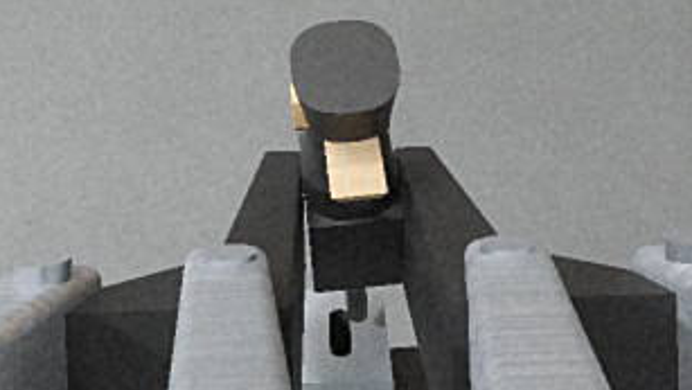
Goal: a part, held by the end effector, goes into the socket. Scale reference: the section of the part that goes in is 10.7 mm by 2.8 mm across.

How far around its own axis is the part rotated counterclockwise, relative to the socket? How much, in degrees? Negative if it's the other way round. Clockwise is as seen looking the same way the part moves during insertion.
4
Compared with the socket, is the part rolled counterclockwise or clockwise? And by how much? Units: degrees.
Counterclockwise, 4°
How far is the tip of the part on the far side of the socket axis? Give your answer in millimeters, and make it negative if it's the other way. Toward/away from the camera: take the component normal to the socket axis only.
3.3
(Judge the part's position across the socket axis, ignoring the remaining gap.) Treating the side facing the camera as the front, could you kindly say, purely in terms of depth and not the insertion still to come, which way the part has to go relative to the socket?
Toward the front
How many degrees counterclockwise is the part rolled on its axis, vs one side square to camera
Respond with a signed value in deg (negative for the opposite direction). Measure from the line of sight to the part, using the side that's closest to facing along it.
5
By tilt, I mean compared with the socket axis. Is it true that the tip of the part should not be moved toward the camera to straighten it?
No
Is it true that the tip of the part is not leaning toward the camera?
Yes
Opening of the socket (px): [340, 332]
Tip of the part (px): [354, 289]
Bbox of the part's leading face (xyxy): [342, 258, 366, 322]
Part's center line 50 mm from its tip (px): [344, 66]
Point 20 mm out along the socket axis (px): [336, 208]
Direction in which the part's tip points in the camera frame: [0.04, 0.71, 0.70]
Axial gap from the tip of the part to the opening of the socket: 4.7 mm
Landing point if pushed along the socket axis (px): [355, 317]
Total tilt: 27°
